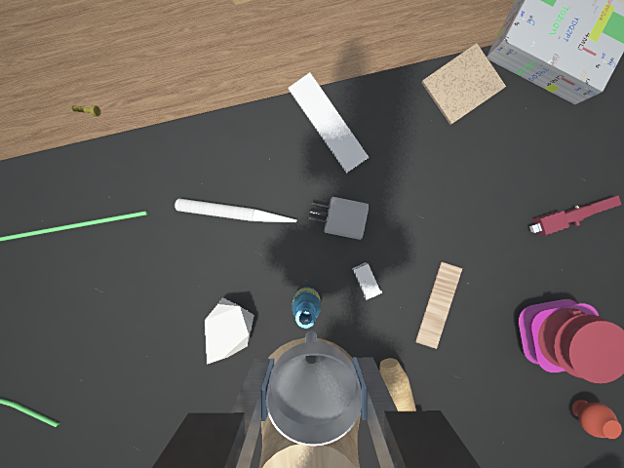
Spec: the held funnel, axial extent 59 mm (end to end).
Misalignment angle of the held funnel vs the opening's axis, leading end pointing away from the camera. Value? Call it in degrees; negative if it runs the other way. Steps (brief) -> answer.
Leading end at [311, 336]
50 mm back along its center line: [313, 386]
If it were straight, that would be at [310, 381]
The difference has a component of 5.2 px further from the camera
At about 2.26 px/mm, that's 5.2 / 2.26 = 2.3 mm
Its back end leans asin(2.3 / 50) = 3° that way, so its leading end points nearer to the camera
So: -3
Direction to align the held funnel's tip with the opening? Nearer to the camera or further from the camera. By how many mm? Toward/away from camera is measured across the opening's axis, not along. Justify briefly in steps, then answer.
Leading end at [311, 336], opening at [305, 318]
Gap along the axis ≈ 35.4 mm
Pushed straight in, it lands at [311, 317]
Its miss has a component of 1.0 px nearer to the camera
Scale that way ≈ 1.33 px/mm
Offset = 1.0 / 1.33 = 0.8 mm
So: 0.8 mm further
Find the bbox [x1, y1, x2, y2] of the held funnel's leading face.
[305, 330, 316, 341]
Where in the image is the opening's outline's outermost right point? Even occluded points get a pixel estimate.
[312, 318]
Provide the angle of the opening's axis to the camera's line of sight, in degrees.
18
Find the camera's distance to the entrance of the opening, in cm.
21.6 cm
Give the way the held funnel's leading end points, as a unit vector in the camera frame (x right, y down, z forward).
[-0.02, -0.06, 1.00]
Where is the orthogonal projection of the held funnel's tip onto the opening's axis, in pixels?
[304, 337]
